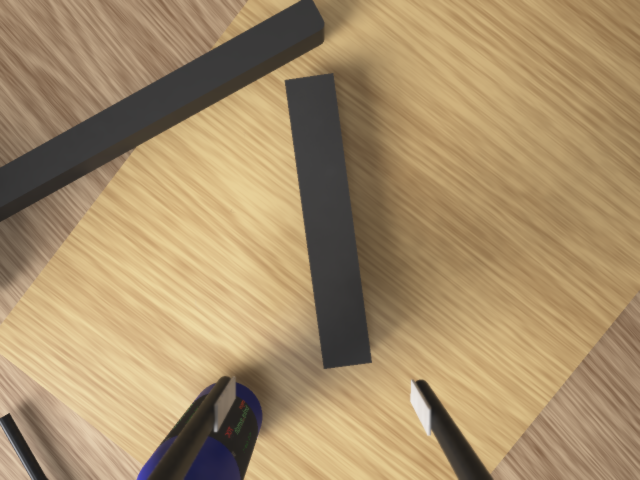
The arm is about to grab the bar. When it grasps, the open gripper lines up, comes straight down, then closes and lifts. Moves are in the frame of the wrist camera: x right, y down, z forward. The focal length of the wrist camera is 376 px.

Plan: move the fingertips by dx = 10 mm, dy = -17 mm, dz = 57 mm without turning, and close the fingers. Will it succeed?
Yes.

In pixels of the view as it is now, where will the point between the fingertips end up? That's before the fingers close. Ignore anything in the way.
(339, 316)

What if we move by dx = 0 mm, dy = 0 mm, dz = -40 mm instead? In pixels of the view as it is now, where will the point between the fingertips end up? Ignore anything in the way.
(323, 443)

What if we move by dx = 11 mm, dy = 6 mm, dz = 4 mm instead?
(349, 398)
